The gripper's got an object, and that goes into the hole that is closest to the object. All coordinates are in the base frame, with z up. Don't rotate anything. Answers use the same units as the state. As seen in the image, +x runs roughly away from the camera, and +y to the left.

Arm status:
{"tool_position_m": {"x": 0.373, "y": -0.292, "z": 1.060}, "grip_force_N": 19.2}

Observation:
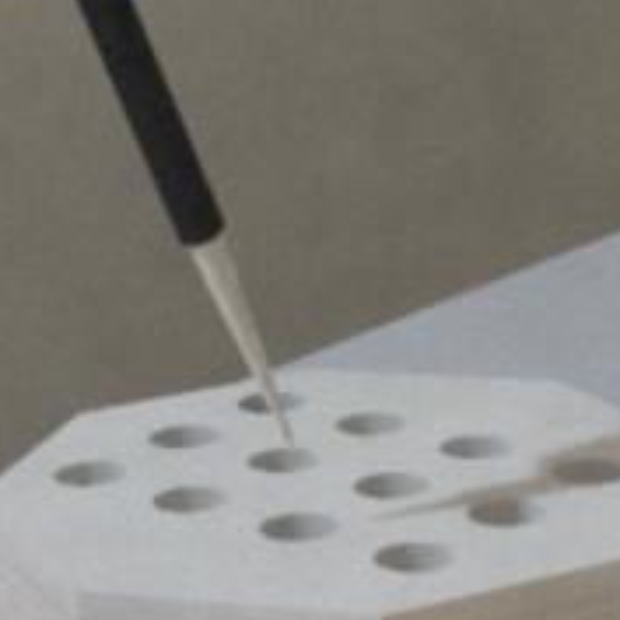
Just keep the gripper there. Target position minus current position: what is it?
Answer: {"x": 0.000, "y": 0.000, "z": 0.000}
